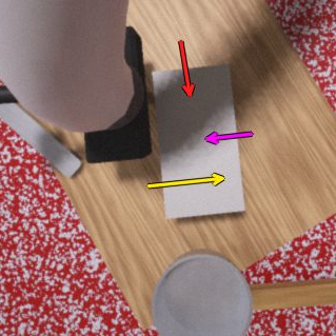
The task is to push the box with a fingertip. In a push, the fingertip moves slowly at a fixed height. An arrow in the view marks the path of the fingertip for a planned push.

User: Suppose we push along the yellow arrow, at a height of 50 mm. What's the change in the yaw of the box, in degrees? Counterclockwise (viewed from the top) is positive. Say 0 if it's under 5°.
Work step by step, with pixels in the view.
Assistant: The push goes from (148, 186) to (222, 178).
In the view, it goes mostly right.
The center of mass is at (198, 138).
The push's line passes below the center of mass.
Pushing right, below the center of mass, turns it counterclockwise.
Answer: 40
